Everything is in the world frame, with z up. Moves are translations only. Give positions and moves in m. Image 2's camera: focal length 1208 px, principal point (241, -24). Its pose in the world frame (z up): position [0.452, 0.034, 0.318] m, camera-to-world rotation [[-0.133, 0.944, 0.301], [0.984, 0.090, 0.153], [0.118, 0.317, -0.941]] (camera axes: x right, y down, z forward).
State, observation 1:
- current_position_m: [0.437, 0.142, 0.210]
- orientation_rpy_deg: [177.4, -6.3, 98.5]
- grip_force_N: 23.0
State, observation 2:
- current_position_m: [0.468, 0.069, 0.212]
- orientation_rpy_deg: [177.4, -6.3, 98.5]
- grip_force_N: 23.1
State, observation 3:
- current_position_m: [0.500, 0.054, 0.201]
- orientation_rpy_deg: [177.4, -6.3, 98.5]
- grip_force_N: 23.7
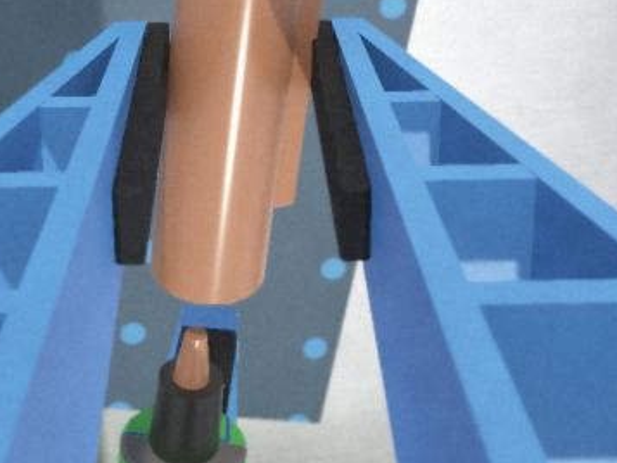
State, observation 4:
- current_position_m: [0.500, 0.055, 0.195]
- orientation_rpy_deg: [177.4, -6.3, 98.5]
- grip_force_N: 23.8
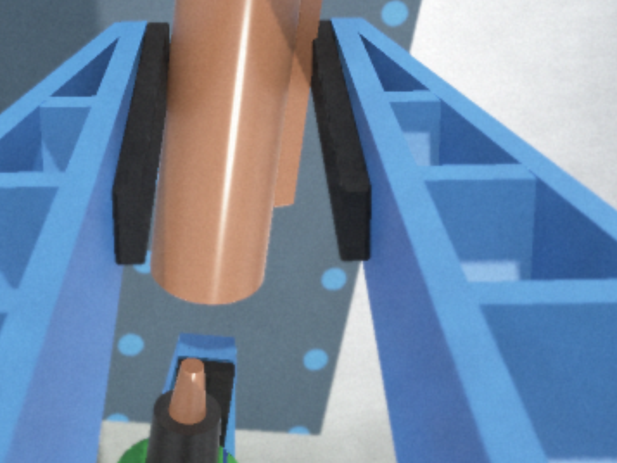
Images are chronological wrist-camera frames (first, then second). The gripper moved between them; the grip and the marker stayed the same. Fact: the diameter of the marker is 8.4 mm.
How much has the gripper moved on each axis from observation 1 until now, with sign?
[0.063, -0.087, -0.015]
